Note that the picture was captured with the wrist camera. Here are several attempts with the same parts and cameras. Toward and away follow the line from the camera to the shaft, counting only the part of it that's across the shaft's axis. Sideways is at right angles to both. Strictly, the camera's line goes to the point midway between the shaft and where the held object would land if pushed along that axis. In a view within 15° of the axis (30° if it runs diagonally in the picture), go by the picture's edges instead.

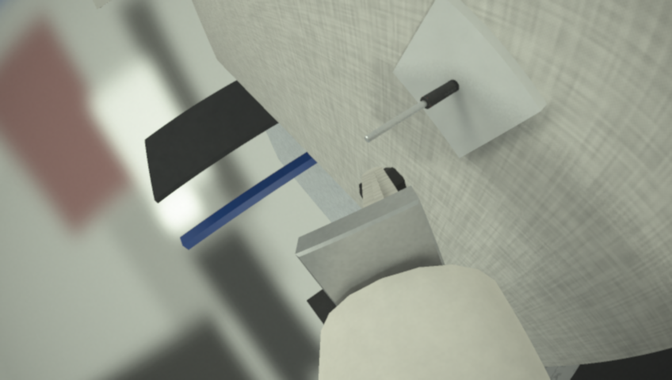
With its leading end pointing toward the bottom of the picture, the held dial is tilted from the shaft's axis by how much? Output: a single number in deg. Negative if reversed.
3
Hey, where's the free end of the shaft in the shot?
[366, 139]
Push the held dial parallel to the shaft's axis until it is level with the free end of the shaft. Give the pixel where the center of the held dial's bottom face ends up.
[400, 177]

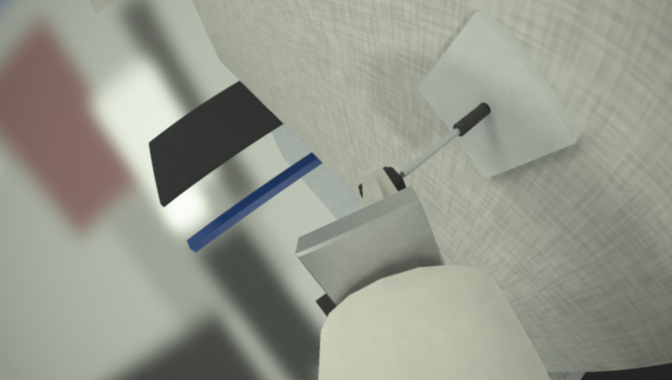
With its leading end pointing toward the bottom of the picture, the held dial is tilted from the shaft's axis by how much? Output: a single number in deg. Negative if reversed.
0
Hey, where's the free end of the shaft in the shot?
[401, 175]
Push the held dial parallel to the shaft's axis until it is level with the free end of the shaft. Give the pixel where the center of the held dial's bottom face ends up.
[401, 175]

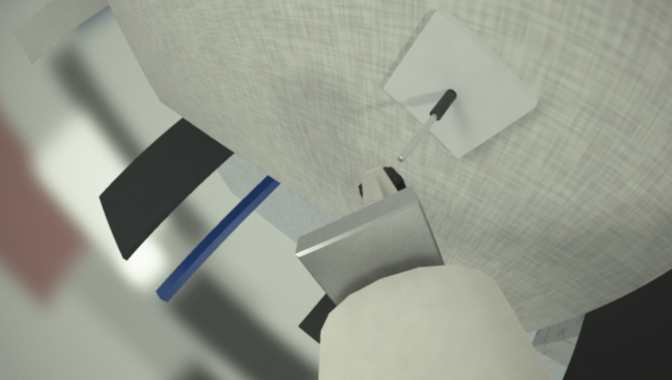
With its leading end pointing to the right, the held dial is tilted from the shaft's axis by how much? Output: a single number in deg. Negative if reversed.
13
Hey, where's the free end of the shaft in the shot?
[400, 160]
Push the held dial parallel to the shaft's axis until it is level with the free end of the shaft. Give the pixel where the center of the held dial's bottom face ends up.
[411, 159]

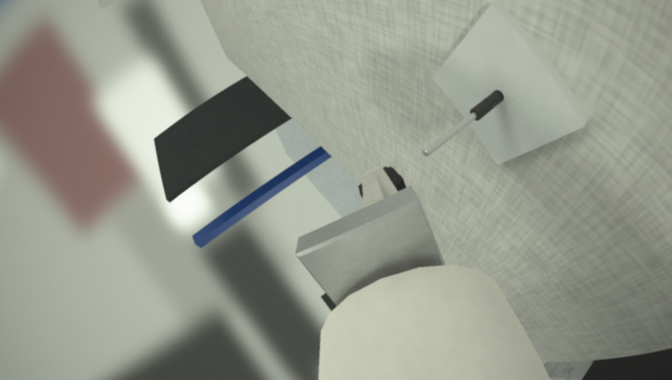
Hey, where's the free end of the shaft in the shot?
[425, 153]
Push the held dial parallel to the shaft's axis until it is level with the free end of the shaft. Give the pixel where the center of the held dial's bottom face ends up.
[426, 155]

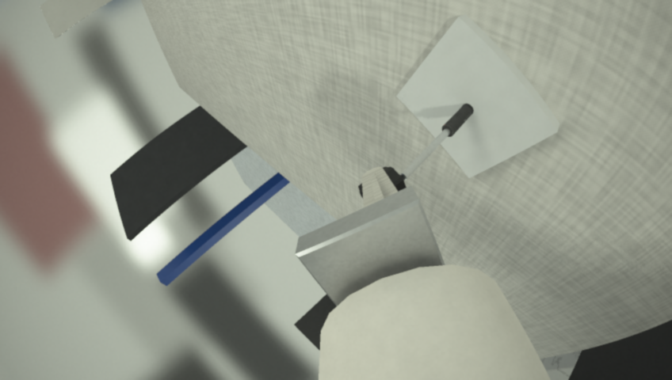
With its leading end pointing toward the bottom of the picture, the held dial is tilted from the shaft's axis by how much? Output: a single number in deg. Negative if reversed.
7
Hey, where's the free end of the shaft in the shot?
[402, 177]
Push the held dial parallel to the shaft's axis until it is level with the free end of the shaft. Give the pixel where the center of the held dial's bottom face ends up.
[400, 175]

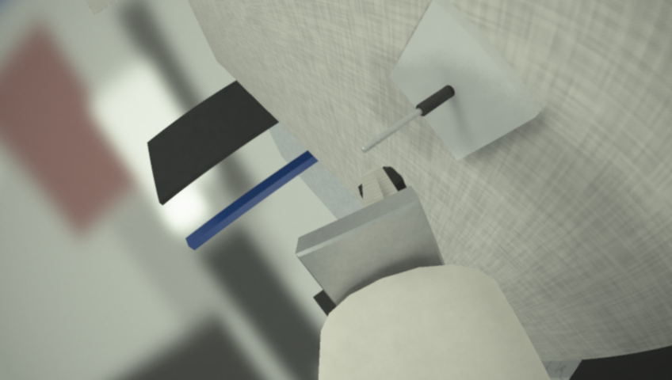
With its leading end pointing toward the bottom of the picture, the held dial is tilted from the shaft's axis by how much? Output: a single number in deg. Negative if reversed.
-1
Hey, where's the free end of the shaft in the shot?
[362, 150]
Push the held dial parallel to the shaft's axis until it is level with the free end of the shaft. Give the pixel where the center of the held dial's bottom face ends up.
[396, 178]

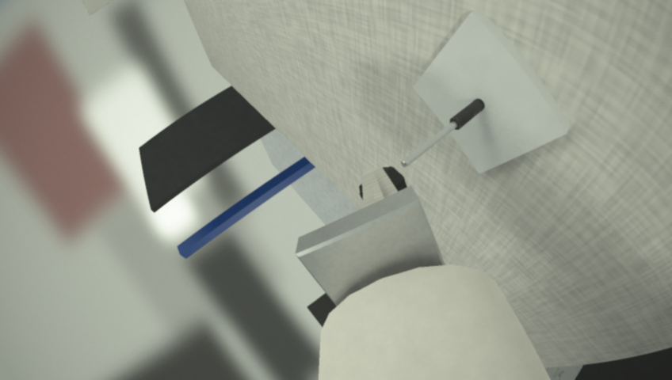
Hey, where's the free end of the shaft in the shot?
[403, 164]
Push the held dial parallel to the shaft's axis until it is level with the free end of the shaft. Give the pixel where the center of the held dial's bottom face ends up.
[408, 169]

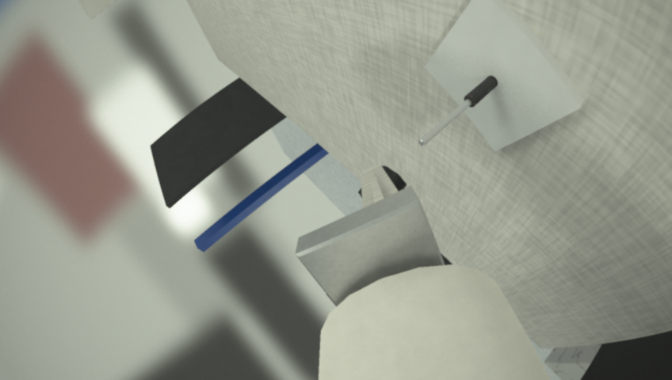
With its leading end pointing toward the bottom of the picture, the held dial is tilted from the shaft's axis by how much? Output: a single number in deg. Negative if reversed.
-12
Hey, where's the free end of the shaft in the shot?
[420, 143]
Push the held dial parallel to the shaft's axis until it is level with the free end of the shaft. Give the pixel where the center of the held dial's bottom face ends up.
[423, 149]
